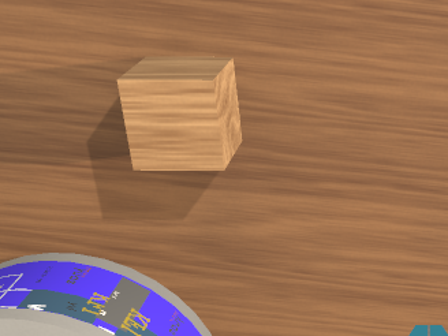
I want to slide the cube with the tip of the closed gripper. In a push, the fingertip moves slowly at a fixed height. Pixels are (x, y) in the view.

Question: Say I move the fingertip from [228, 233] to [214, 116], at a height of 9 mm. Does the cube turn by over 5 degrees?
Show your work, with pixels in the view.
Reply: In the view, it goes mostly up.
The center of mass is at [184, 112].
The push's line passes right of the center of mass.
Pushing up, right of the center of mass, turns it counterclockwise.
Answer: Yes
